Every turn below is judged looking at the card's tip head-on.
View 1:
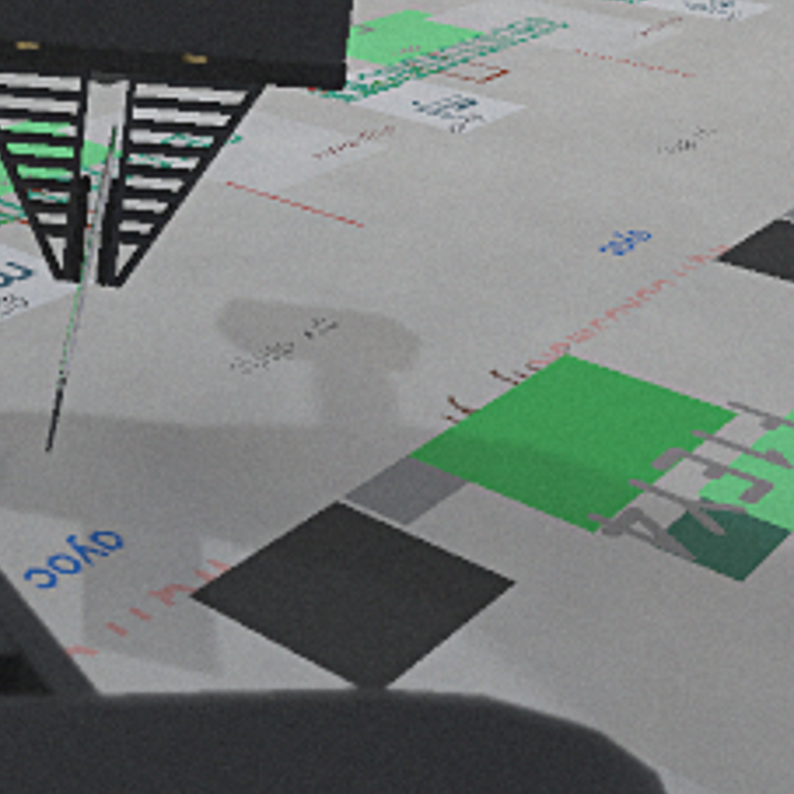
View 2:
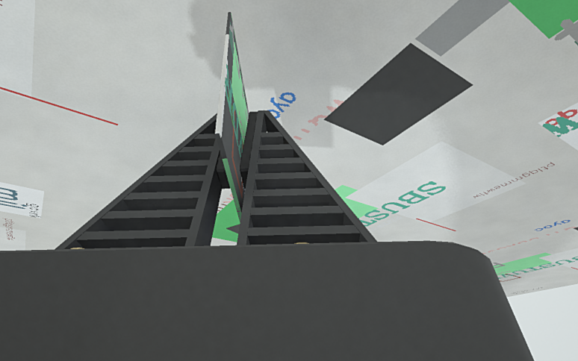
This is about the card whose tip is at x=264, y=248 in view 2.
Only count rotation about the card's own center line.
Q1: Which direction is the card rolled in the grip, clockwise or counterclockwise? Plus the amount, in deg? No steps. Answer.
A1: Clockwise, 6°
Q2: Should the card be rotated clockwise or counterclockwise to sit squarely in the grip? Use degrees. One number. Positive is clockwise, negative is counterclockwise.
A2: -6
